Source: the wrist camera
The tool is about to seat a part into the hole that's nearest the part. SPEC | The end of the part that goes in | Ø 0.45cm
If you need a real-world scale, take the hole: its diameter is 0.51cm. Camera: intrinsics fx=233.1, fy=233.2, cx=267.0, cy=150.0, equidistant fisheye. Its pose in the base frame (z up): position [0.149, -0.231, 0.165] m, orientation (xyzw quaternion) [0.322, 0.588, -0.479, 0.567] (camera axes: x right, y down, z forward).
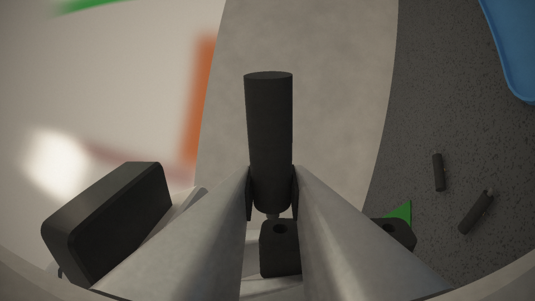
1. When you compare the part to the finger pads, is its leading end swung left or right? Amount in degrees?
Right, 1°
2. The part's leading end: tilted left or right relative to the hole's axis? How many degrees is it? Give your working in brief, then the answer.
Leading end at (272, 215)
30 mm back along its center line: (270, 132)
If it were straight, that would be at (272, 127)
The difference has a component of 2.4 px left
At about 3.67 px/mm, that's 2.4 / 3.67 = 0.7 mm
Its tail end leans asin(0.7 / 30) = 1° that way, so its leading end points right
Answer: Right, 1°
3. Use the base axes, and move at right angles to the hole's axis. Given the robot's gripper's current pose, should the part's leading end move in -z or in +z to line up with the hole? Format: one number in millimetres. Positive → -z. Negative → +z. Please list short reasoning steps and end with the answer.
Move right ≈ 2.6 mm, along [-0.16, -0.12, -0.98]
Move away from the camera ≈ -0.4 mm, along [0.02, -0.99, 0.12]
z: 2.6 × -0.98 + -0.4 × 0.12 = -2.6 mm
Answer: 2.6
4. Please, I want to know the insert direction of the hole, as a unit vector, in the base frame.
[0.99, 0.00, -0.16]
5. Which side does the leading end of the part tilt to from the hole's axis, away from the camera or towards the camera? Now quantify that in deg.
Away, 8°
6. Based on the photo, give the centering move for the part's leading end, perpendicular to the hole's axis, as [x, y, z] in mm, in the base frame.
[-0.4, 0.0, -2.6]
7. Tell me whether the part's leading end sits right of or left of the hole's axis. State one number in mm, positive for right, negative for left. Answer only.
-2.6
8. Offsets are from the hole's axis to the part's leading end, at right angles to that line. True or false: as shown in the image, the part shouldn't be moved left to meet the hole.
True
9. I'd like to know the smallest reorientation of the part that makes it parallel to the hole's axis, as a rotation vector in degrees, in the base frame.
[1, 0, 8]
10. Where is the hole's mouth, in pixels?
(280, 228)
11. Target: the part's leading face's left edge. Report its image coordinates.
(266, 215)
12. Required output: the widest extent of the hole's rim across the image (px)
15 px
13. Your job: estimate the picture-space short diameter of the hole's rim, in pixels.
9 px
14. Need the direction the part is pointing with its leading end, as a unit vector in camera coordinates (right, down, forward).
[0.04, 0.88, 0.47]
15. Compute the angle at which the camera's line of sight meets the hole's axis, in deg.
51°
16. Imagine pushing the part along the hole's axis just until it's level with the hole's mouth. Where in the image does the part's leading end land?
(272, 227)
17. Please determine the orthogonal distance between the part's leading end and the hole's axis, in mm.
2.7 mm
